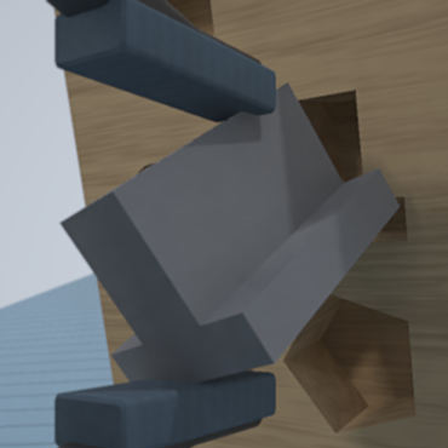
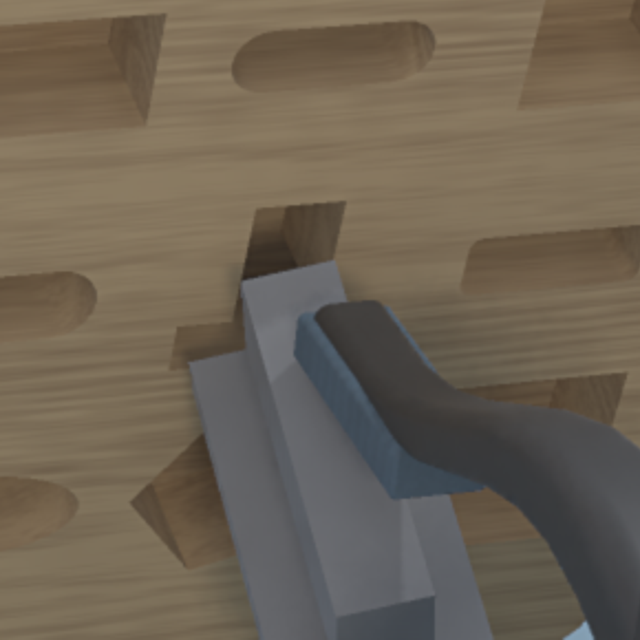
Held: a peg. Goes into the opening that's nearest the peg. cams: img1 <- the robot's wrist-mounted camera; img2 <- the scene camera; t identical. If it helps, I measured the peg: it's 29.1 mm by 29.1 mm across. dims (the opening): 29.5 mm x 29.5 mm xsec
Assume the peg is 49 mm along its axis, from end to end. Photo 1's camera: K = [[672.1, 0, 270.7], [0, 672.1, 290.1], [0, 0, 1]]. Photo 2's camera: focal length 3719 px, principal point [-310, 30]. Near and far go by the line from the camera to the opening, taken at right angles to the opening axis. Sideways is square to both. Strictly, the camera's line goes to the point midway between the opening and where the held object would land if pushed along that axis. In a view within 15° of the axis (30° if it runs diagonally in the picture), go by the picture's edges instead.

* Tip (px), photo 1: [300, 165]
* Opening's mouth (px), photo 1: [332, 170]
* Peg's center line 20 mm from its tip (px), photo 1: [249, 209]
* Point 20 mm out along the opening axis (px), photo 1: [280, 177]
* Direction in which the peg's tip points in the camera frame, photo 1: [0.47, -0.50, 0.73]
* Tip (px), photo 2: [290, 318]
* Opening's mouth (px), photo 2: [283, 284]
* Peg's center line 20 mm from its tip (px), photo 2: [327, 448]
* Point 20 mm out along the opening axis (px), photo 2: [331, 382]
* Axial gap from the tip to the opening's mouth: 8.6 mm
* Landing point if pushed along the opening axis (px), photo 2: [270, 277]
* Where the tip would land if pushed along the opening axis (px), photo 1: [321, 163]
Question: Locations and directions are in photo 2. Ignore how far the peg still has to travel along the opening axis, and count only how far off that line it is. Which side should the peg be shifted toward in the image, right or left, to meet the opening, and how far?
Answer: Right, 1.2 mm
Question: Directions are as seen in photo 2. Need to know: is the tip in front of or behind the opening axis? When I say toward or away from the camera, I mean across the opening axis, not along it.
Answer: In front
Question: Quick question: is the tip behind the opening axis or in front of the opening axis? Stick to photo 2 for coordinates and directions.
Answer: In front
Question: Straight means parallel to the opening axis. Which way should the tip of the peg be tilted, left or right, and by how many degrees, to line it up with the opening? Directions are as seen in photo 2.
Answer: Left, 8.6 degrees
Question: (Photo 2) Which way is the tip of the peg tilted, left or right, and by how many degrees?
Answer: Right, 8.6 degrees
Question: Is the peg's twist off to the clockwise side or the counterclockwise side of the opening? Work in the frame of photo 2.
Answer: counterclockwise
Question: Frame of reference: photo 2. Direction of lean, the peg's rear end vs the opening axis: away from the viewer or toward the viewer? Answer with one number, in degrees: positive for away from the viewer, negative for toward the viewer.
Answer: 16.4
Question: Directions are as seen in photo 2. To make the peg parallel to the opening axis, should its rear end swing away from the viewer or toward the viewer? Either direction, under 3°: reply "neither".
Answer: Toward
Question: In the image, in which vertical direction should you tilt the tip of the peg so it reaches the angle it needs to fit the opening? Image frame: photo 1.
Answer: Down
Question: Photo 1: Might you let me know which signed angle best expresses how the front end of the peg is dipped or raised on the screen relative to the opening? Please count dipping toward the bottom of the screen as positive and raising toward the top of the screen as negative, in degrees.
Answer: -18.5°
